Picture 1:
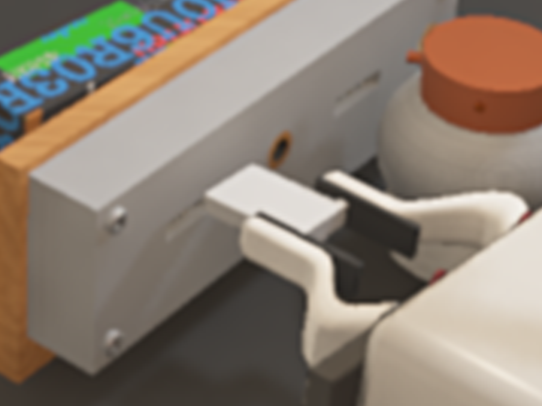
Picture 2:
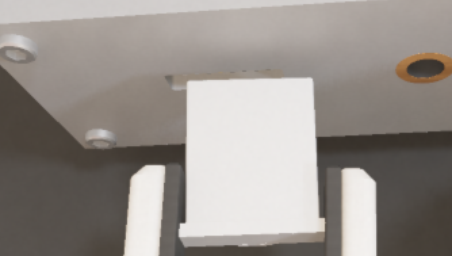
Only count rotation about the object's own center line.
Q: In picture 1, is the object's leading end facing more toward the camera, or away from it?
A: away
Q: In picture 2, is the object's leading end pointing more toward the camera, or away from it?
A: away
